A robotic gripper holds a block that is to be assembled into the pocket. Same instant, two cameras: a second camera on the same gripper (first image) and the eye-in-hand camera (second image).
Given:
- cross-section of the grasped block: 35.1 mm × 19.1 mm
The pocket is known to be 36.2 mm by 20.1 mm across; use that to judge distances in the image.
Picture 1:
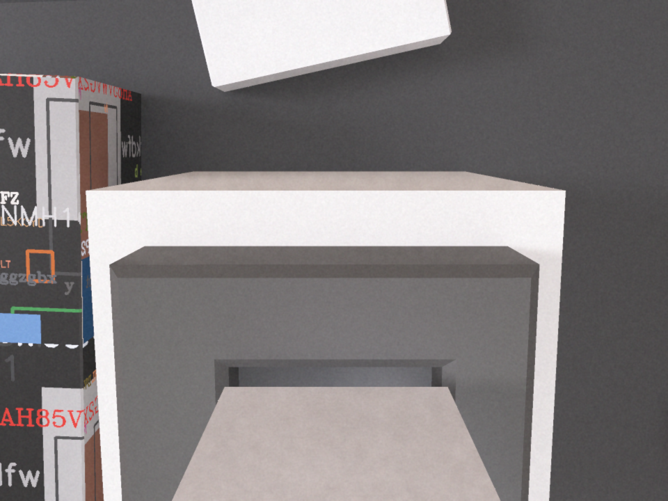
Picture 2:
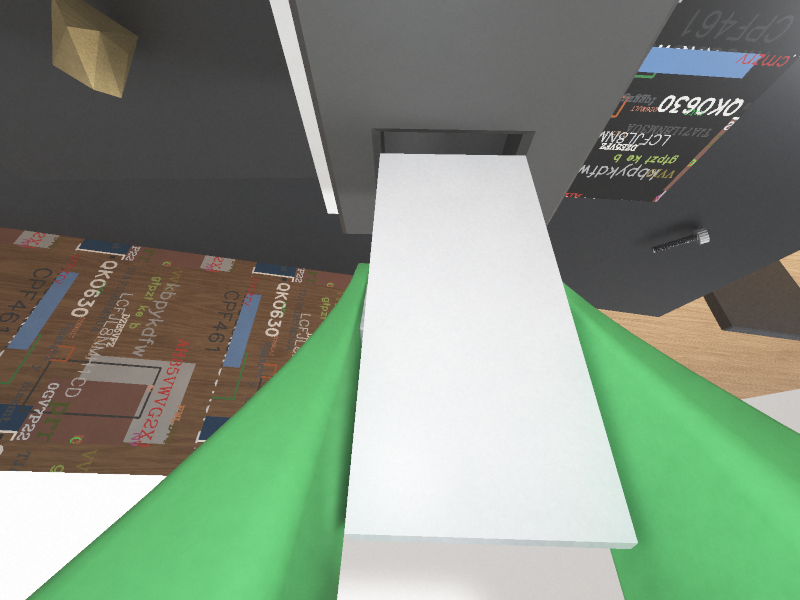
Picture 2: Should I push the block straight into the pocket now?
Yes. It's lined up and straight, so slide it straight in.

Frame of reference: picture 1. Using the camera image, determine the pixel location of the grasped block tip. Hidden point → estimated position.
x=336, y=441

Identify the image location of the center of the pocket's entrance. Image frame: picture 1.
x=335, y=428

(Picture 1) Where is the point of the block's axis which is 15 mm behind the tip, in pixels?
x=336, y=489

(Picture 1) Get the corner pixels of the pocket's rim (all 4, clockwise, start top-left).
x=226, y=371, x=444, y=370, x=441, y=483, x=229, y=484

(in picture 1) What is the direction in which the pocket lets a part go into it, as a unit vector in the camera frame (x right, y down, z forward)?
[0.00, -0.16, 0.99]

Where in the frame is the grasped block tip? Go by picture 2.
x=447, y=185

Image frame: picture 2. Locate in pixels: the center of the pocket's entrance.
x=446, y=172

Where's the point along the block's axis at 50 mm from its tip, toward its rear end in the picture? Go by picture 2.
x=461, y=365

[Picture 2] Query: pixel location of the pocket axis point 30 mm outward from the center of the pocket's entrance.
x=452, y=257

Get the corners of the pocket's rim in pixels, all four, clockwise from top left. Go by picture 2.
x=379, y=136, x=524, y=138, x=501, y=201, x=383, y=199

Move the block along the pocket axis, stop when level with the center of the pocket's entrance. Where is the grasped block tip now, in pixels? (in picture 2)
x=446, y=172

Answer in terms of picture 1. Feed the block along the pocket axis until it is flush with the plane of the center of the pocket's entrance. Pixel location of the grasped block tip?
x=336, y=428
